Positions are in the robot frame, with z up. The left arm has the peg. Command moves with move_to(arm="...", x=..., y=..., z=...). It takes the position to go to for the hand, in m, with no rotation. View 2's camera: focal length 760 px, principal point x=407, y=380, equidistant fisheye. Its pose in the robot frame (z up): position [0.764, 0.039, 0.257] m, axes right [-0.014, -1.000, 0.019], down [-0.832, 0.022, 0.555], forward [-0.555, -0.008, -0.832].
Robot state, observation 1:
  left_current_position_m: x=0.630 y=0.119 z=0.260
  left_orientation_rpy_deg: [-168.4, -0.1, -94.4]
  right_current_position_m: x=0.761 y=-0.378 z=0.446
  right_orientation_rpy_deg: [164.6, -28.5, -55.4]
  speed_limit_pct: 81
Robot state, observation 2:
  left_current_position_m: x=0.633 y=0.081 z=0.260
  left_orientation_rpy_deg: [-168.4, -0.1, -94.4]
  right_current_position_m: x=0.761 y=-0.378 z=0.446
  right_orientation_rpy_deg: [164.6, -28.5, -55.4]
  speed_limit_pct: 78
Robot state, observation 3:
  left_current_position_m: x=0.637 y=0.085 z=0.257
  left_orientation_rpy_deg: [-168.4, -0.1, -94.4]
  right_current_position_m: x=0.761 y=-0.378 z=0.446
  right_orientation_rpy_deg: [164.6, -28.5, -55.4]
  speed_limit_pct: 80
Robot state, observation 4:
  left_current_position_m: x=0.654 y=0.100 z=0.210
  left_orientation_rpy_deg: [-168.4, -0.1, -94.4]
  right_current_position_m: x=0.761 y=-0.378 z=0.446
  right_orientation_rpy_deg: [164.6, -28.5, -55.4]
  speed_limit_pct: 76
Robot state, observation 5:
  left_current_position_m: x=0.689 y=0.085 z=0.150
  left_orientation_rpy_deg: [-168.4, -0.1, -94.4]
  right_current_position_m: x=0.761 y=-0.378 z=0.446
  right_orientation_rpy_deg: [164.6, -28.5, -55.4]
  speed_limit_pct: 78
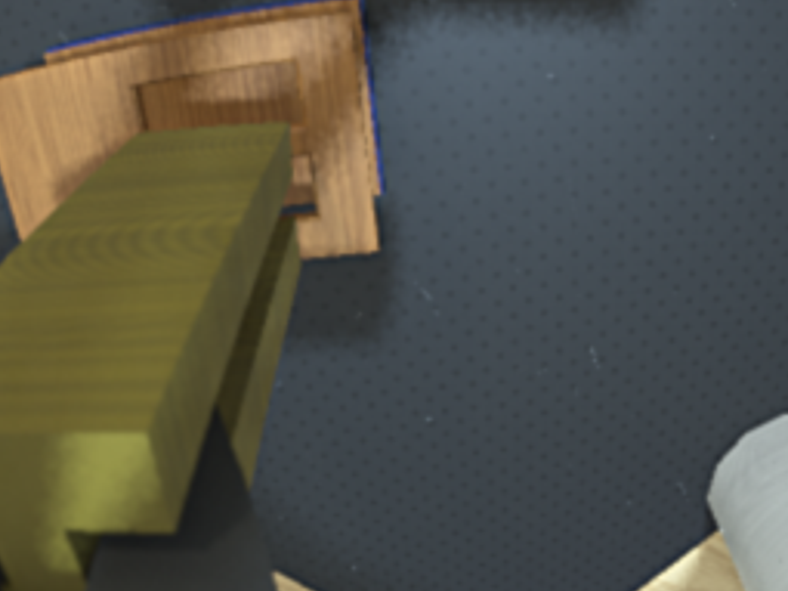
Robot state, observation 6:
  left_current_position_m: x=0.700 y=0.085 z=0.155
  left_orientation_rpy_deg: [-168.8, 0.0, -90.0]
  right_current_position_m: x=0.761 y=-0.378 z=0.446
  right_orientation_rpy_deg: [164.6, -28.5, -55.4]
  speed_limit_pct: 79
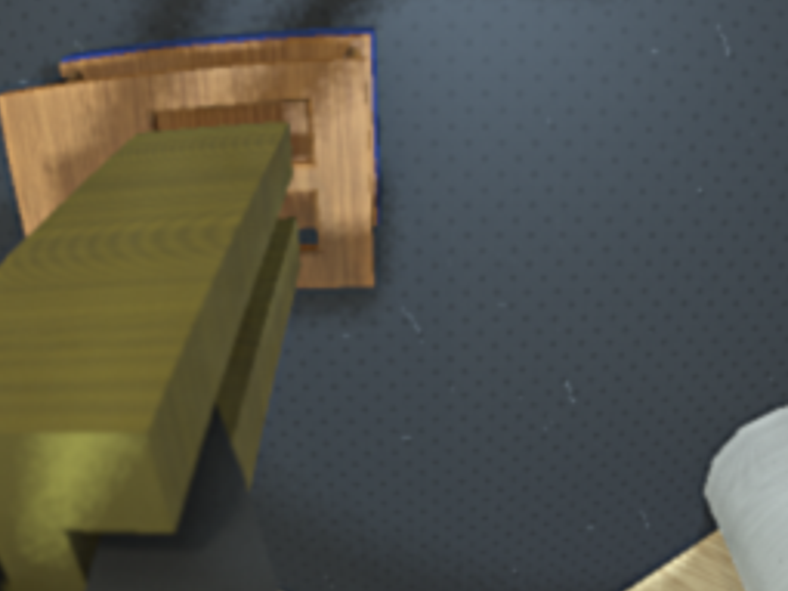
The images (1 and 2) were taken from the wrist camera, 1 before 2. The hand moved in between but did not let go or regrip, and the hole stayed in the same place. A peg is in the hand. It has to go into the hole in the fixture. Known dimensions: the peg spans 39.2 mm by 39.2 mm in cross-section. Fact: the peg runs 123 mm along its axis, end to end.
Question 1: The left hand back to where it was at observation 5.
move_to(arm="left", x=0.689, y=0.085, z=0.150)
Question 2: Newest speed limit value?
79%
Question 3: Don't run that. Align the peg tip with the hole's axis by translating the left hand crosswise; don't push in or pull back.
move_to(arm="left", x=0.700, y=0.083, z=0.155)
